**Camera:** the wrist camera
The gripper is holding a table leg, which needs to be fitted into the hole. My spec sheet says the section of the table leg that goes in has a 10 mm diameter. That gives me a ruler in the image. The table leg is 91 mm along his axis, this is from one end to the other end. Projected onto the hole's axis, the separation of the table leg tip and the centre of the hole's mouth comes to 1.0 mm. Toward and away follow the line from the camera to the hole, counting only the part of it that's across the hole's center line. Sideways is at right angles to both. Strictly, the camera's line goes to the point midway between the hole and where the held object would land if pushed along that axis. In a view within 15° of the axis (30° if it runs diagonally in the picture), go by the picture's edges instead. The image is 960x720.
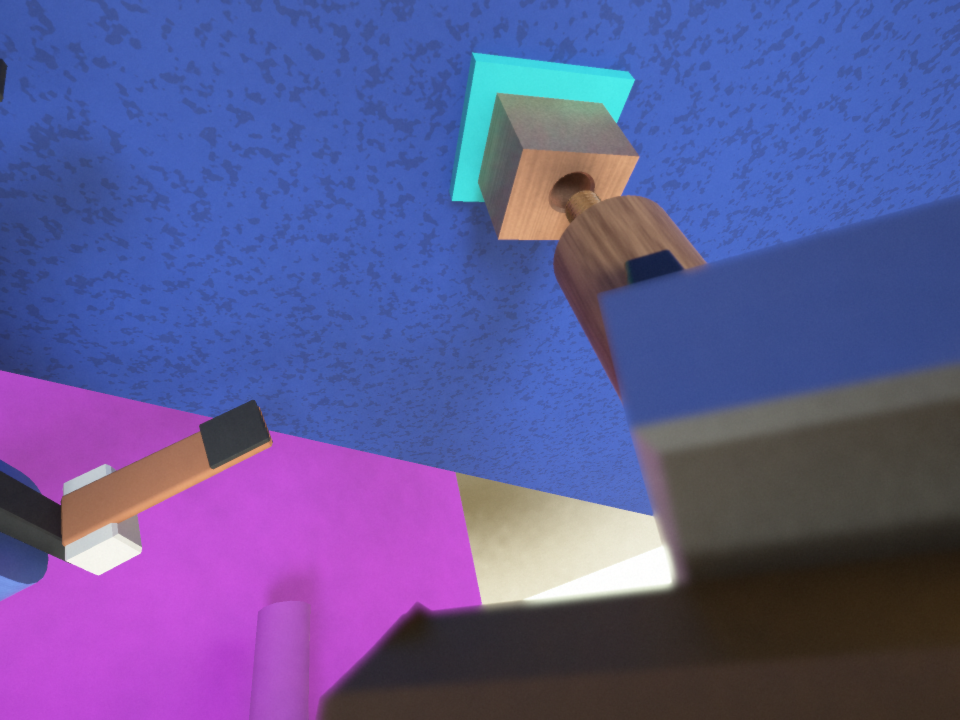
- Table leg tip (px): (582, 206)
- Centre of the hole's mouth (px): (571, 193)
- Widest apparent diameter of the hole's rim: 44 px
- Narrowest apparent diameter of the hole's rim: 31 px
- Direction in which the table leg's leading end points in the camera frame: [-0.17, -0.68, 0.71]
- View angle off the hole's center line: 42 deg
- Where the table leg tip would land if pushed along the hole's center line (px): (580, 204)
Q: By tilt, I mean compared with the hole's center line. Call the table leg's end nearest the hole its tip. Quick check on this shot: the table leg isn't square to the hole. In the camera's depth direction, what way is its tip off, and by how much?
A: Away from the camera, 11°
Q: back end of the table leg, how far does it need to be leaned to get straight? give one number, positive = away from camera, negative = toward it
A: +11°
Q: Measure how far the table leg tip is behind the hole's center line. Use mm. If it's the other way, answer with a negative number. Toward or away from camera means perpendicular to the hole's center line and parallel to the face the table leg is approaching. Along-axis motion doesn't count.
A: 5.3
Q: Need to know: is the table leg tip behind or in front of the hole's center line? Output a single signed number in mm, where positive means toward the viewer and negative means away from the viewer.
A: -5.3
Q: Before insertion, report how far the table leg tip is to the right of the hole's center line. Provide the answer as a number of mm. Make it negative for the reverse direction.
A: 0.7
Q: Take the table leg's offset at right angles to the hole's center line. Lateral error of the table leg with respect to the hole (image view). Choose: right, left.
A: Right
